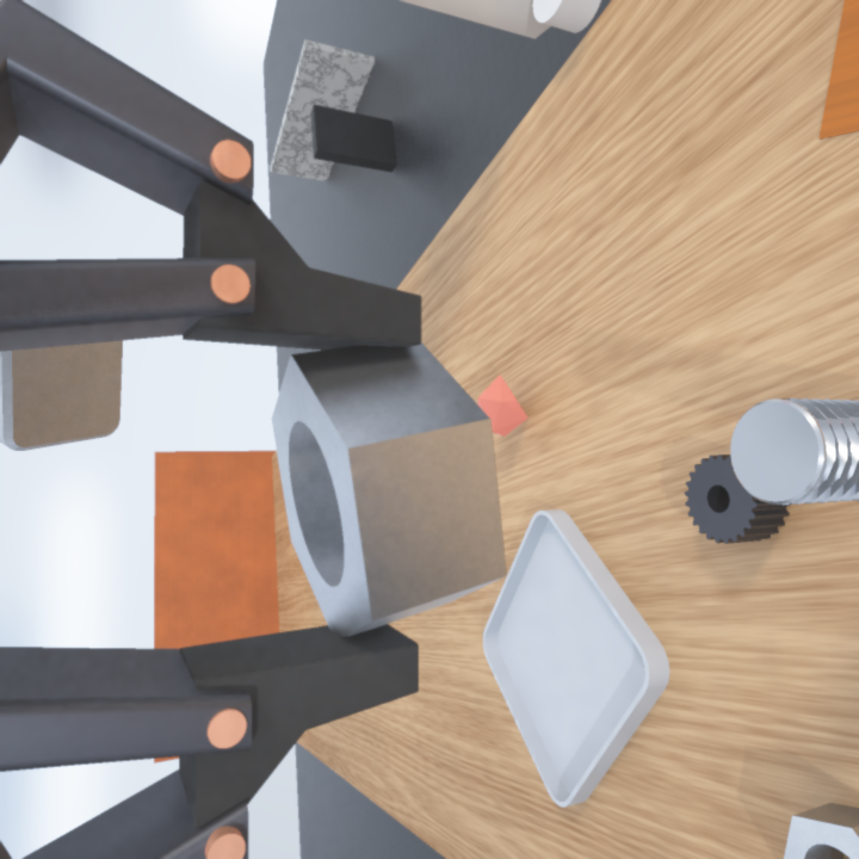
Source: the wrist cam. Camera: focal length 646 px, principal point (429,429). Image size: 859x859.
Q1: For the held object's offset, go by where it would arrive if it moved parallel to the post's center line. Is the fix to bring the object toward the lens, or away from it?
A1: Away from the lens, 4 mm.

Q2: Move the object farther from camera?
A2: Yes

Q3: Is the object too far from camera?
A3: No

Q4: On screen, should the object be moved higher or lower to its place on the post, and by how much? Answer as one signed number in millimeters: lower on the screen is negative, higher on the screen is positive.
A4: +3 mm

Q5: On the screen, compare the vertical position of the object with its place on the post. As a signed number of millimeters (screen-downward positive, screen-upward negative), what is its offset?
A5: +3 mm

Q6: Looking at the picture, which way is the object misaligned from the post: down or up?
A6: Down

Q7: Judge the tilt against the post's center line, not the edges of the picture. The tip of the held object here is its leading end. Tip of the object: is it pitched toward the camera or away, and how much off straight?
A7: Away, 2°

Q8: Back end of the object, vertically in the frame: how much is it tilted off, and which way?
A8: 11°, down

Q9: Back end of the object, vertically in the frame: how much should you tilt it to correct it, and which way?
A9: 11°, up
